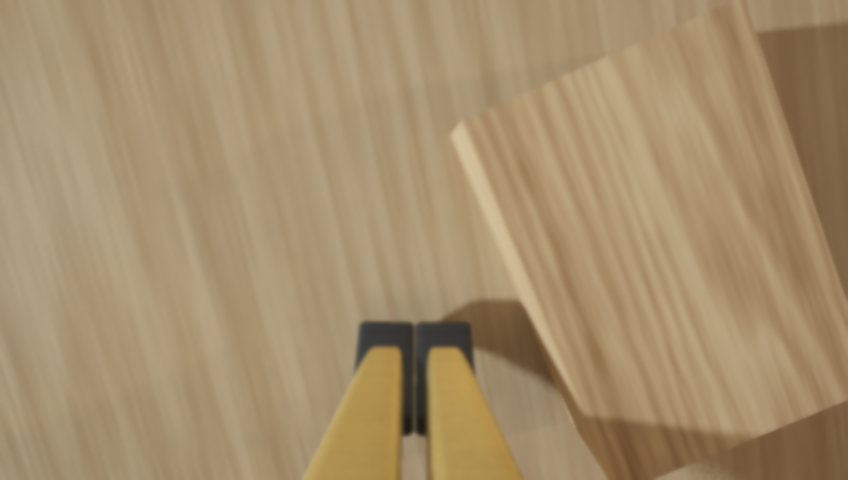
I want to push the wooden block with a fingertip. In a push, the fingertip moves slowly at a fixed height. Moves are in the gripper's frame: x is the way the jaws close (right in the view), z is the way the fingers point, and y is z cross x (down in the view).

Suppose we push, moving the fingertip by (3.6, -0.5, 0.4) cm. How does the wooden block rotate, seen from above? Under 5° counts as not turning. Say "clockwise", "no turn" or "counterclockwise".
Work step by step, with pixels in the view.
The push goes from (415, 333) to (600, 303).
In the view, it goes mostly right.
The center of mass is at (641, 248). Projected to the push's height, it's at (629, 244).
The push's line passes below the center of mass.
Pushing right, below the center of mass, turns it counterclockwise.
Answer: counterclockwise
